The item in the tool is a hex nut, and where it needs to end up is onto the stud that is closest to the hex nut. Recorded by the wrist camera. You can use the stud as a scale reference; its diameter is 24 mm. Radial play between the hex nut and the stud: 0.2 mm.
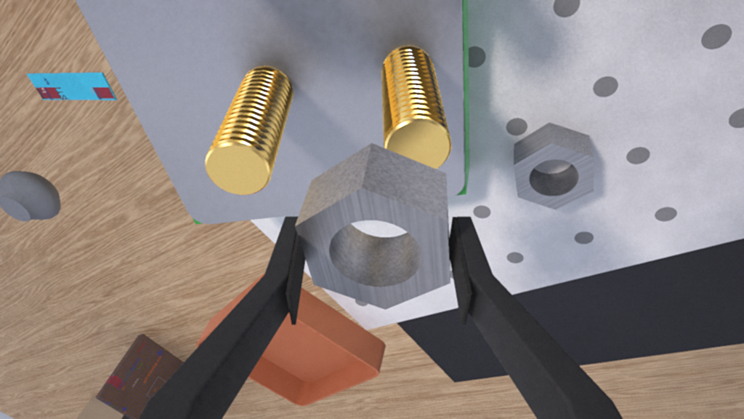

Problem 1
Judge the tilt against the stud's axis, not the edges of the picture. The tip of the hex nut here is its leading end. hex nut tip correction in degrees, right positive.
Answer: -6

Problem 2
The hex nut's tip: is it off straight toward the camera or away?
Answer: Away, by 2°.

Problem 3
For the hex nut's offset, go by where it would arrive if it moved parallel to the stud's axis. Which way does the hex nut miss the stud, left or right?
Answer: left
